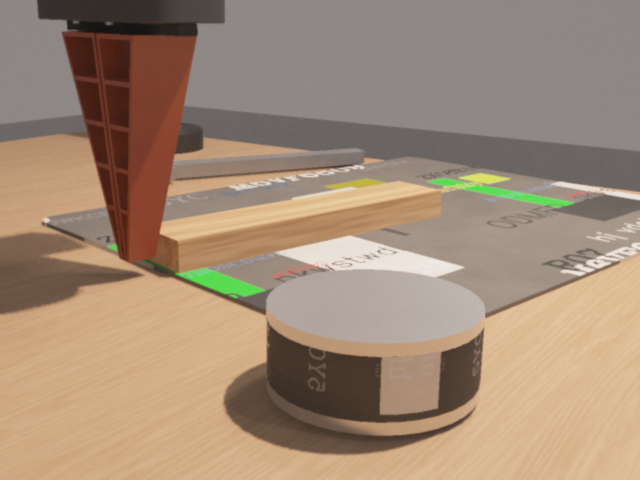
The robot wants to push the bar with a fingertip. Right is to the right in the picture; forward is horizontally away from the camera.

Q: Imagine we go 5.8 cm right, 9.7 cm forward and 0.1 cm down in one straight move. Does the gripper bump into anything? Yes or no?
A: Yes
